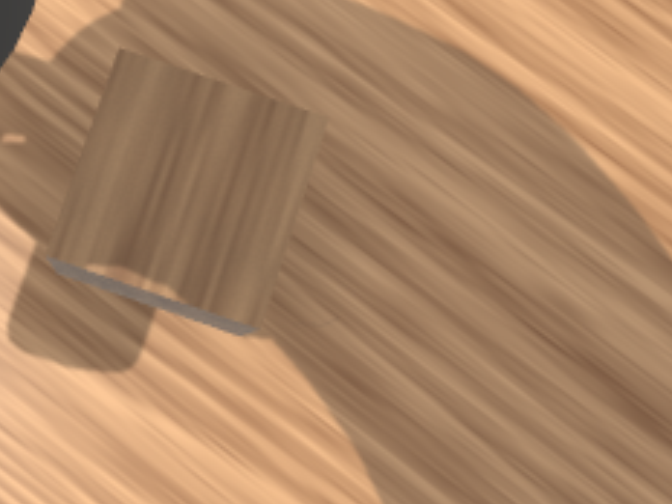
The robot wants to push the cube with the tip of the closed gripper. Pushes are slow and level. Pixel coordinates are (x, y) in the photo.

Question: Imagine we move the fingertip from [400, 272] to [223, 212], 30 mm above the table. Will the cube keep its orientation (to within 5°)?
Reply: Yes.
